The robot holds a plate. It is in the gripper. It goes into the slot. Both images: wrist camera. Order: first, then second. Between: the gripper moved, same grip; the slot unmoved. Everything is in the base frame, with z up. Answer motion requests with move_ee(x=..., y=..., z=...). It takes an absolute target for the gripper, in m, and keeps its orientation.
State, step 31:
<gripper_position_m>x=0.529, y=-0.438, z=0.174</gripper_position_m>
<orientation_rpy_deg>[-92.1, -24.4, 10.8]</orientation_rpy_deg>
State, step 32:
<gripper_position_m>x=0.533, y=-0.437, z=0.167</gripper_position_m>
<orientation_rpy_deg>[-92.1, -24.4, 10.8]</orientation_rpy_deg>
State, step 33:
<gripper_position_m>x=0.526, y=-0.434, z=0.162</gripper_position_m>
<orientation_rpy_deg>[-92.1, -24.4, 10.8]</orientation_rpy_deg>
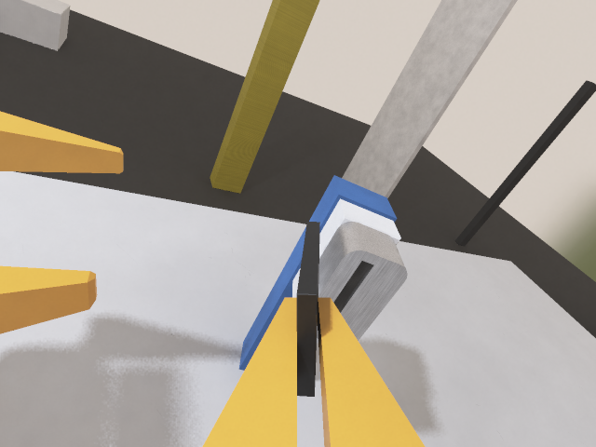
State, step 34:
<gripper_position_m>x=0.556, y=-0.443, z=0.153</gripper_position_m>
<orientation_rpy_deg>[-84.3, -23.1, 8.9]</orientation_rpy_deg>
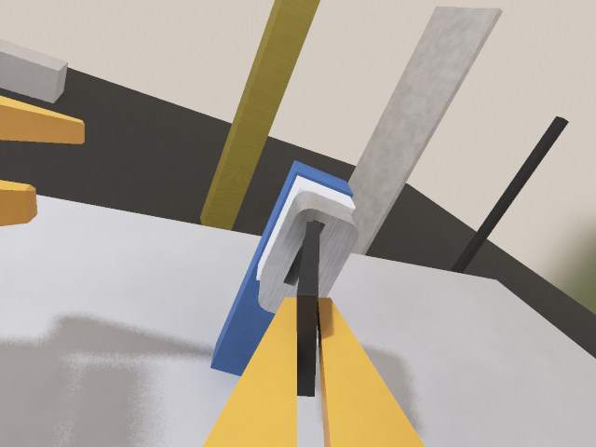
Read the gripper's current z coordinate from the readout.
0.153 m
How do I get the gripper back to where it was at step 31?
move_ee(x=0.529, y=-0.438, z=0.174)
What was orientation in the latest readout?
[-84.3, -23.1, 8.9]
